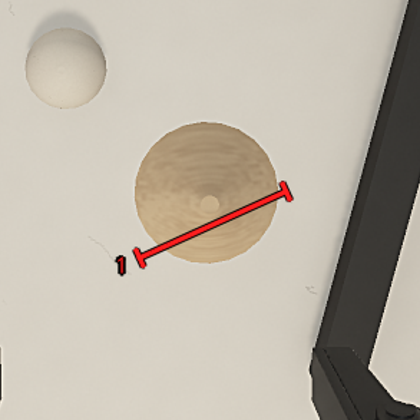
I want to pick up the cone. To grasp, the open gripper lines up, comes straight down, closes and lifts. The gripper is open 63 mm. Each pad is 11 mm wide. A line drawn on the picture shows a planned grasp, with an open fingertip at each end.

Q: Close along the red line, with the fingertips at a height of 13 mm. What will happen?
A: It slips out of the fingers as they lift.
